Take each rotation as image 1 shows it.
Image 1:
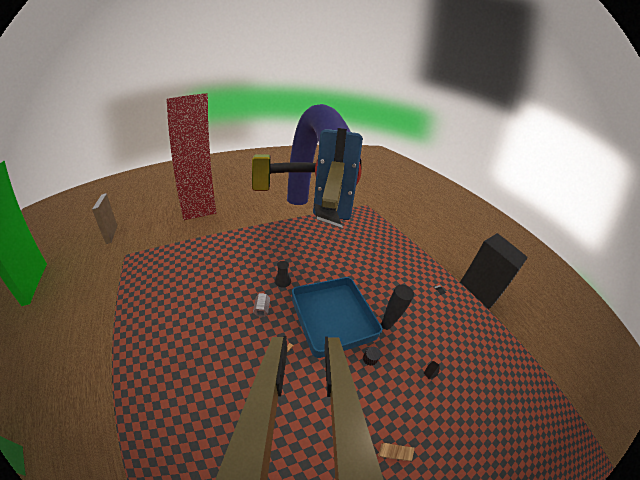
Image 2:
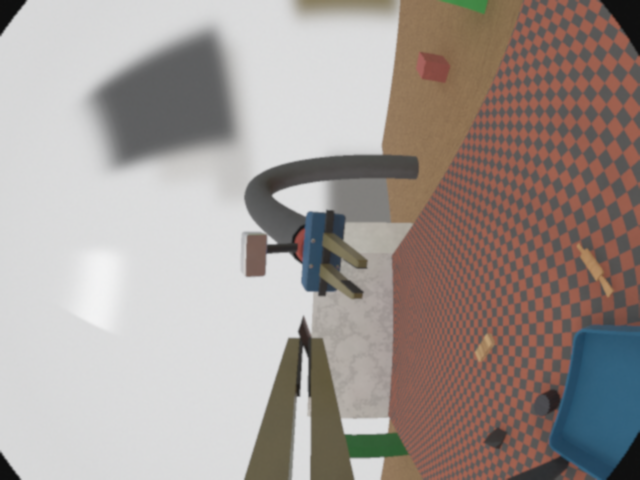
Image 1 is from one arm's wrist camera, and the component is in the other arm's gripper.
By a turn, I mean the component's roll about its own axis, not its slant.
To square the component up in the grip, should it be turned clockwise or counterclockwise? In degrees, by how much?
counterclockwise, 17.8 degrees
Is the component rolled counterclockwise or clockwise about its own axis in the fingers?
clockwise
